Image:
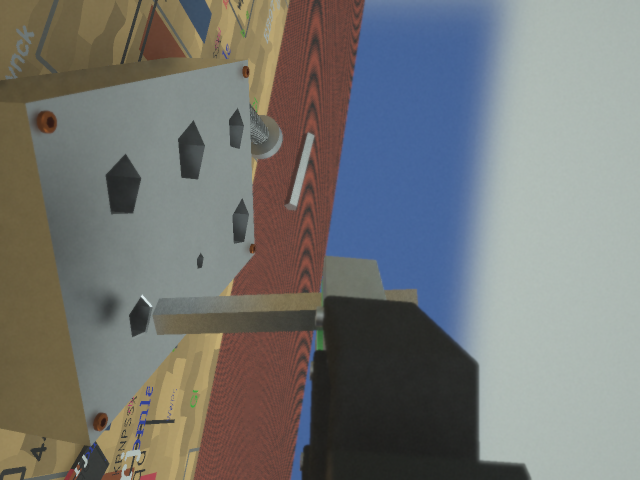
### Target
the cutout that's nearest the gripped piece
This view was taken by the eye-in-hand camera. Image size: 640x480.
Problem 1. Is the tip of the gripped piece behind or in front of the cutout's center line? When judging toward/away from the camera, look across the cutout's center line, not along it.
In front
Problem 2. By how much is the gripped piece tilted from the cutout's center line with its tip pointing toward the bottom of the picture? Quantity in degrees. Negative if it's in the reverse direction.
9.1
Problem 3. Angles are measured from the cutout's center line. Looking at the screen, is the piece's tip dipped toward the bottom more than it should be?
Yes
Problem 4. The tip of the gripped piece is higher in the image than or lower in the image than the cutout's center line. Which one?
Higher
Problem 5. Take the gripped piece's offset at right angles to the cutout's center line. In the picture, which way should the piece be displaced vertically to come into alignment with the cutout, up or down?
Down
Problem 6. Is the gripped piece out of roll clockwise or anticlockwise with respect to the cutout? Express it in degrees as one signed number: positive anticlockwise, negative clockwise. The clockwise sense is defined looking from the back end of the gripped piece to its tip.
0.0
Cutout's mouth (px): (140, 317)
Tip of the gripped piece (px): (160, 317)
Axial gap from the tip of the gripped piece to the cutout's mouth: 10.0 mm
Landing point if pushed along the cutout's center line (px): (135, 313)
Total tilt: 9.2°
